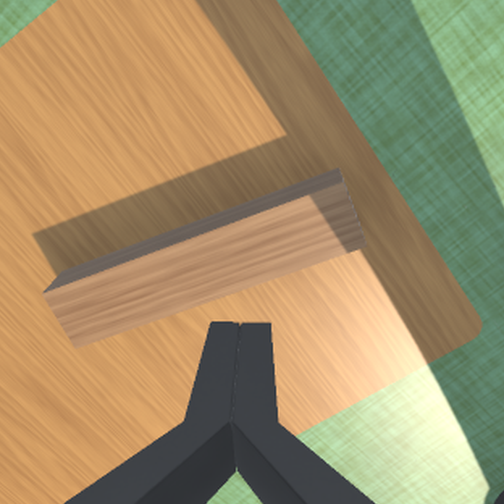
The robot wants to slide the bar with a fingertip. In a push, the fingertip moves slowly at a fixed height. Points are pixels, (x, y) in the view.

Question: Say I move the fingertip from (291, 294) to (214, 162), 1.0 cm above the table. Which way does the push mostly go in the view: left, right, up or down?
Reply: up

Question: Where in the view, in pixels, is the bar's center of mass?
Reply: (205, 259)

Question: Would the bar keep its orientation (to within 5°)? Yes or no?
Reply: No
